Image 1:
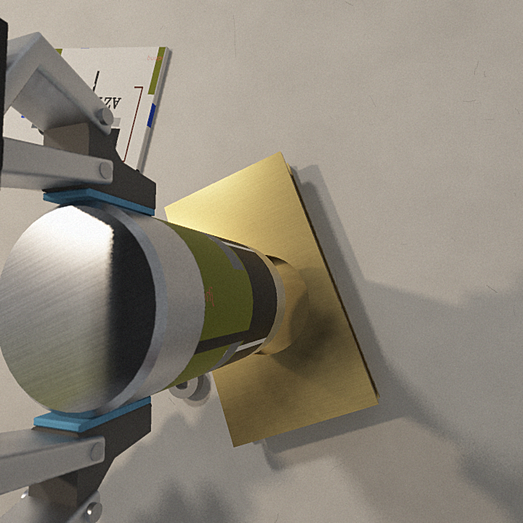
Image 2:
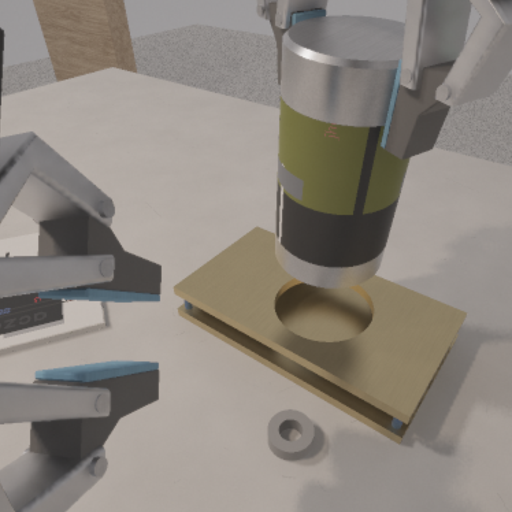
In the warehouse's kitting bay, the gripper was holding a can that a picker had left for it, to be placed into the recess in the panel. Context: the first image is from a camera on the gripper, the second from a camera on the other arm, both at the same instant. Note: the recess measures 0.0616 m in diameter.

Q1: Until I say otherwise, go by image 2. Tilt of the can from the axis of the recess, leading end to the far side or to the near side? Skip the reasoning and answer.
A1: far side
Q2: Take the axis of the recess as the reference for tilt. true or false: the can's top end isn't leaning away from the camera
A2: true
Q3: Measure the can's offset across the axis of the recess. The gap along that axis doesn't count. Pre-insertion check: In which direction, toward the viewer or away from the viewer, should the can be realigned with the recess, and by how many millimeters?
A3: Away from the viewer, 1.2 mm
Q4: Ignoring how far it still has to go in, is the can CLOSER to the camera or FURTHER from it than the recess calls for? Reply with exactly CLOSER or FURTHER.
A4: CLOSER
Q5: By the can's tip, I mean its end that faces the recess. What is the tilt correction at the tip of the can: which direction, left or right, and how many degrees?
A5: Right, 1.9°
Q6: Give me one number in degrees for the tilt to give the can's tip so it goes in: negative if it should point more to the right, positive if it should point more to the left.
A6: -1.9°
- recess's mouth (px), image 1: [259, 304]
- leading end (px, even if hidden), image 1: [232, 300]
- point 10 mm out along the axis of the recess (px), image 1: [254, 303]
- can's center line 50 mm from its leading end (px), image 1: [182, 302]
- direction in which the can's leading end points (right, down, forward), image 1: [0.34, 0.07, 0.94]
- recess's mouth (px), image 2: [323, 304]
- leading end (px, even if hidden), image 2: [327, 252]
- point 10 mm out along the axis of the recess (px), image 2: [325, 292]
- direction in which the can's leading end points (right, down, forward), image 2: [-0.02, 0.70, 0.71]
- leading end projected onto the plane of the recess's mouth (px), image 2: [321, 305]
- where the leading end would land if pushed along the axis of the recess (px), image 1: [257, 304]
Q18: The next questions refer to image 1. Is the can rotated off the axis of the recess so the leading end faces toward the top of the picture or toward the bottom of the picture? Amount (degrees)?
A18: up, 4.7°
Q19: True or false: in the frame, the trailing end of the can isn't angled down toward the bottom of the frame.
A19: False
